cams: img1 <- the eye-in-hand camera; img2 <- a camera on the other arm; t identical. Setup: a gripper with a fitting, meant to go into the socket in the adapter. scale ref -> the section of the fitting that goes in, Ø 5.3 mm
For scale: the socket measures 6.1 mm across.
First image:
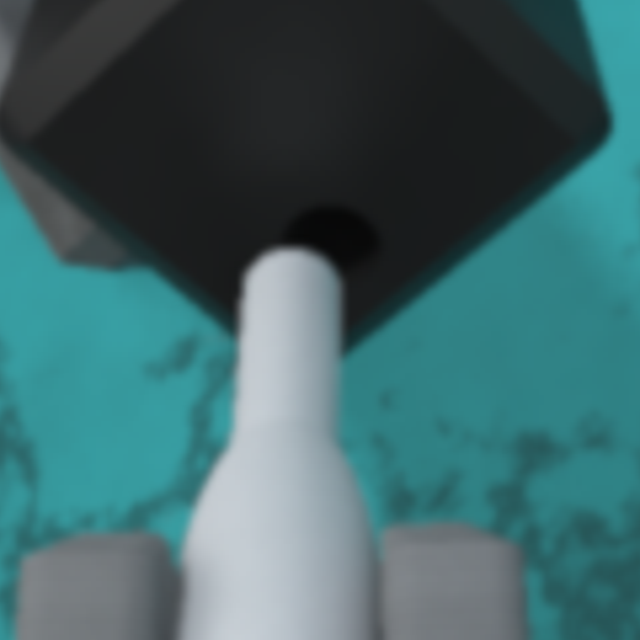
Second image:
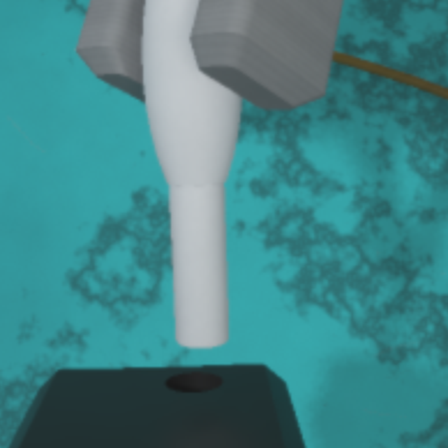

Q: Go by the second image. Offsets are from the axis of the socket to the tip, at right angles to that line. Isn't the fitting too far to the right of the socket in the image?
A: Yes

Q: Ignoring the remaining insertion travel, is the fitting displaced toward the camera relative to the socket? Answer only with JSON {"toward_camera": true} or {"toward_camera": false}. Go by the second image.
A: {"toward_camera": true}

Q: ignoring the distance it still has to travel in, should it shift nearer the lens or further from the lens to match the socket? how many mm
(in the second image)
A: further from the lens, 2.0 mm

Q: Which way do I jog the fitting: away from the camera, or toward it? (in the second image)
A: away
